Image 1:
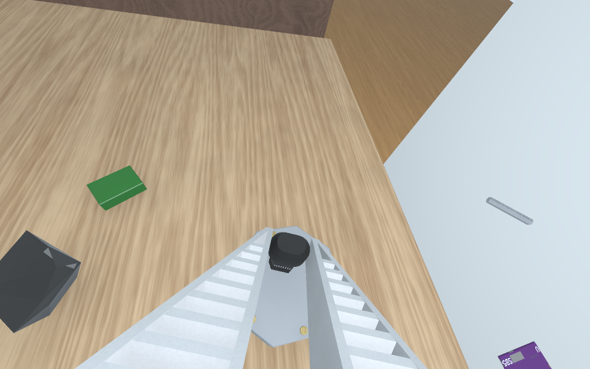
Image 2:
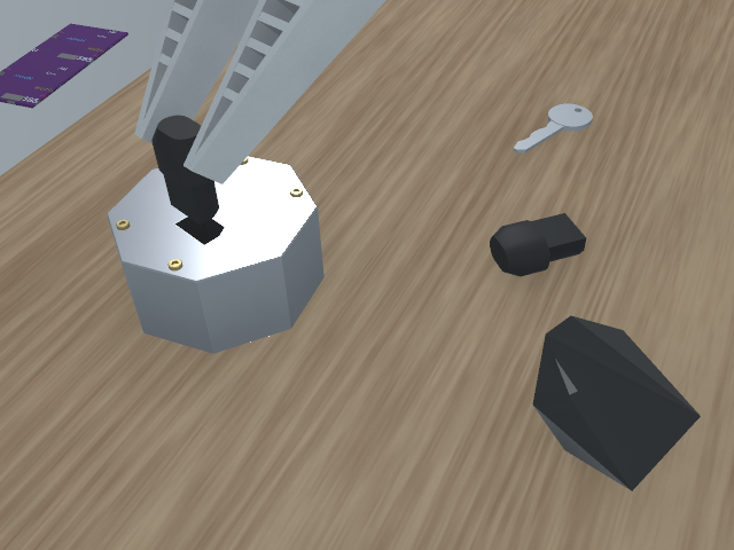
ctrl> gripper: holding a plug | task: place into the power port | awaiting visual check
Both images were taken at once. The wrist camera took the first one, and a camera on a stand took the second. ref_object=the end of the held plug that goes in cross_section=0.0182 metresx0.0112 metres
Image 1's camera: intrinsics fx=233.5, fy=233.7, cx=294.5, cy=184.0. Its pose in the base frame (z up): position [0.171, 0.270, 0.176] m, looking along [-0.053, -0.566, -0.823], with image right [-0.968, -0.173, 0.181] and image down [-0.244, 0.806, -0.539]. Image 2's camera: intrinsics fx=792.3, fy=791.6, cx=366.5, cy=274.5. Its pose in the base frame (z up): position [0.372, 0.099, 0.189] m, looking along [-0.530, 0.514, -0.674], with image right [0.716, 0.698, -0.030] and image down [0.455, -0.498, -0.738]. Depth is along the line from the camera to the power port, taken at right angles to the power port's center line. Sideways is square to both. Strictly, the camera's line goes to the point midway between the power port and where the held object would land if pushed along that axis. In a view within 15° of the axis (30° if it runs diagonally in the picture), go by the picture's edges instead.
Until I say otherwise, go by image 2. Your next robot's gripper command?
It's lined up and straight, so push it straight in.

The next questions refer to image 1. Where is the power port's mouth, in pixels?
[281, 263]

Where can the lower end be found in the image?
[283, 260]

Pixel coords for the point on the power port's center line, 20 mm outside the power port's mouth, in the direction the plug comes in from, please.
[285, 255]

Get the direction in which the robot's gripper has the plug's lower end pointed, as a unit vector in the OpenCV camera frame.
[-0.18, 0.54, 0.82]

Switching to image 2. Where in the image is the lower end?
[197, 208]

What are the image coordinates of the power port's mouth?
[201, 227]

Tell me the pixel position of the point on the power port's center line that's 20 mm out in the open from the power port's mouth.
[192, 184]

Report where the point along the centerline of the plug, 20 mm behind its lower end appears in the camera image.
[187, 164]

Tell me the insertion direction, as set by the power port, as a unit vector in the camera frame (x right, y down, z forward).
[0.03, 0.74, 0.67]

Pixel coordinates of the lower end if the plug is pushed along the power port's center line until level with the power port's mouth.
[201, 226]

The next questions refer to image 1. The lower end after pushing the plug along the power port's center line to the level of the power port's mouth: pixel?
[281, 263]
